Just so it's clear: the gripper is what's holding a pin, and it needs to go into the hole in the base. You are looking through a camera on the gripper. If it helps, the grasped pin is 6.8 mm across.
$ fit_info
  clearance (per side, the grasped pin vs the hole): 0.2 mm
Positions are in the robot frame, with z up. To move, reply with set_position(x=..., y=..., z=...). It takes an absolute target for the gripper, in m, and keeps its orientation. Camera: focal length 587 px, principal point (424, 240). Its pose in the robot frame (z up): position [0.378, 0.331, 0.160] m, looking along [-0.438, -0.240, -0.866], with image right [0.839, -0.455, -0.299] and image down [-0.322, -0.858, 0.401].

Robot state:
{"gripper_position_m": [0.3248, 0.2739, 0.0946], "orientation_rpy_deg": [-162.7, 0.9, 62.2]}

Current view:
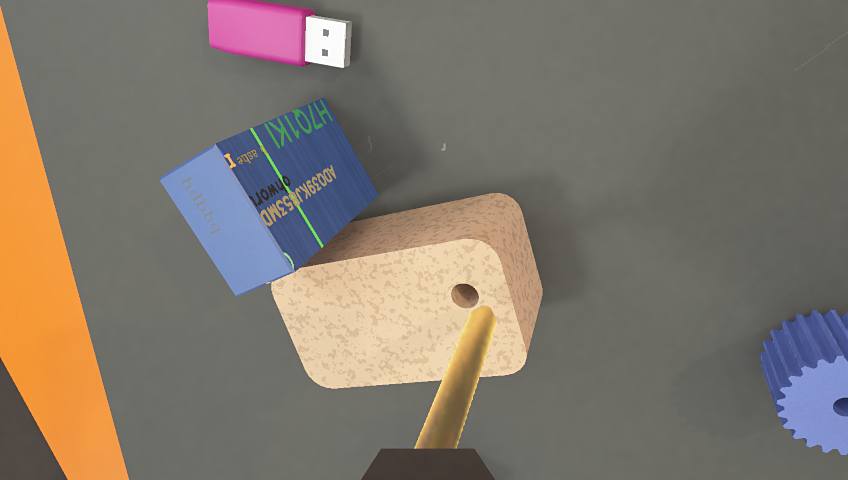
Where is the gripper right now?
[0.3248, 0.2739, 0.0946]

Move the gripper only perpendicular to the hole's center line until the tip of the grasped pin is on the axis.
set_position(x=0.3187, y=0.2767, z=0.0946)
